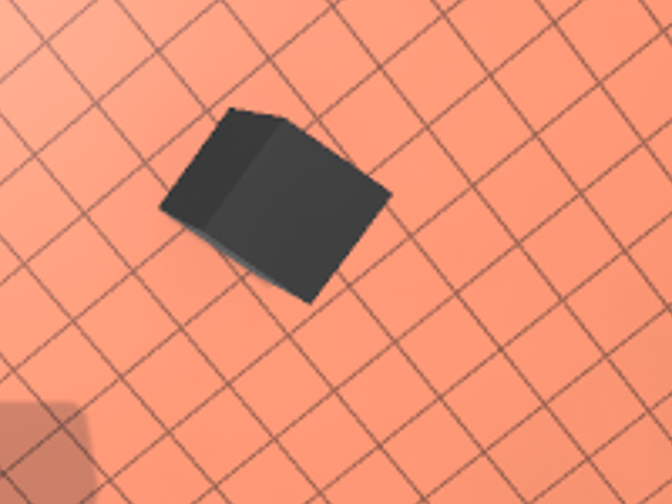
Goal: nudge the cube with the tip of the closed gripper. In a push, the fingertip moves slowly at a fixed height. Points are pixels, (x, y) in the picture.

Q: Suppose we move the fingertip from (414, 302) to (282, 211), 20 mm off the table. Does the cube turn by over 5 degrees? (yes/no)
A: no
